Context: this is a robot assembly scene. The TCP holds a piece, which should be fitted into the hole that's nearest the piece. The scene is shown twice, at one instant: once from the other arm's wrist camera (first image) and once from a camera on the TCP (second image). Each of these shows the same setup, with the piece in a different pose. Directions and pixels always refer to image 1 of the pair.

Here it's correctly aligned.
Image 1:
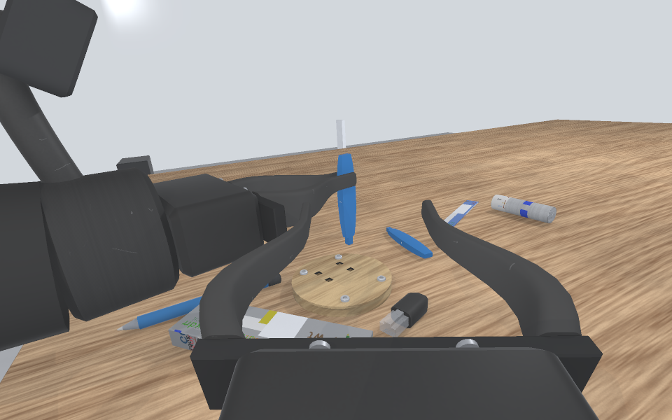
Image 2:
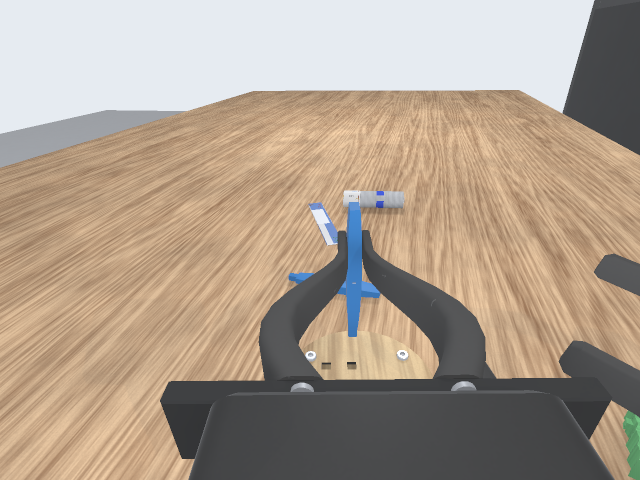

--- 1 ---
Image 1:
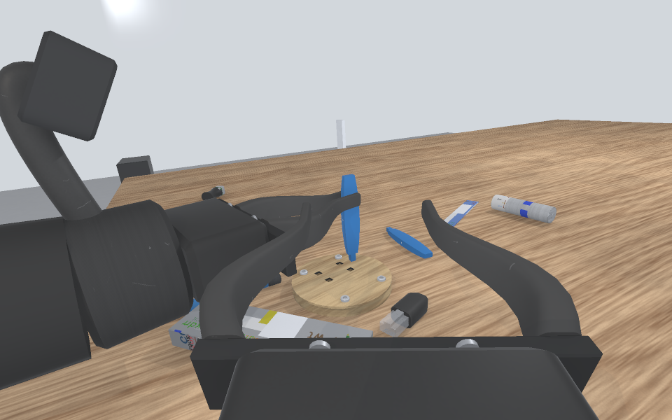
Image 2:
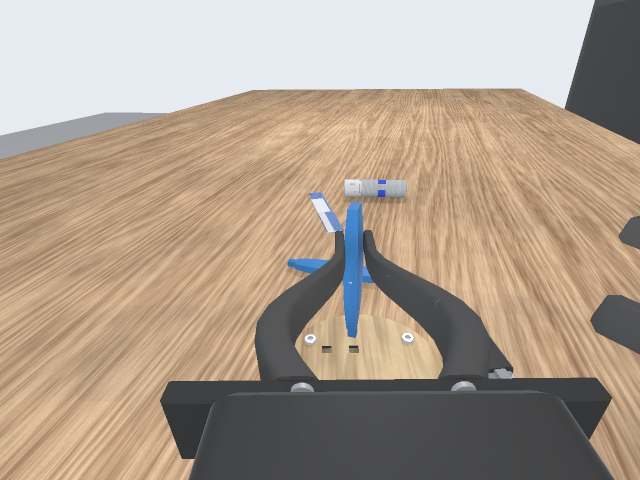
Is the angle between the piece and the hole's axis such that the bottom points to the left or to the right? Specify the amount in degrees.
0.0°

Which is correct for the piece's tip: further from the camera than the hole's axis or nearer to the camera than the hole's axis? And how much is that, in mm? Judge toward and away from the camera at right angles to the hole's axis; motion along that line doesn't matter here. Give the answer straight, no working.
further, 2.6 mm

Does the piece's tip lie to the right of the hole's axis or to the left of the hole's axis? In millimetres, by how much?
right, 2.0 mm
